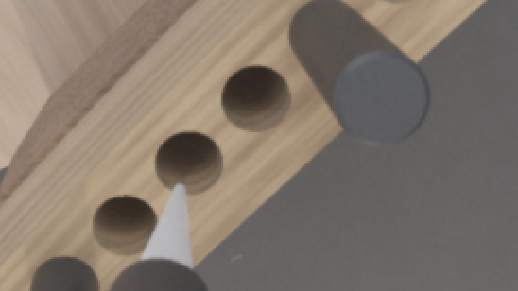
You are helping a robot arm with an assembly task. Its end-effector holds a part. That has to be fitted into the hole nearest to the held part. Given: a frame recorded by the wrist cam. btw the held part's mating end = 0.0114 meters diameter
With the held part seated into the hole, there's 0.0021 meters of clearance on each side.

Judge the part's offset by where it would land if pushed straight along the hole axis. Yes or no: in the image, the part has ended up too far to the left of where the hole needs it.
Yes

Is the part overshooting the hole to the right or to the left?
left

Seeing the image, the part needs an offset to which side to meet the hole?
The right

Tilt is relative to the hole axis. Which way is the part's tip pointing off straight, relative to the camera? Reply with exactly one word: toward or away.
away

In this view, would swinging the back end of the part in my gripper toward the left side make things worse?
Yes

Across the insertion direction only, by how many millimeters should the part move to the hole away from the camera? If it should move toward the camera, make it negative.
-1.3 mm
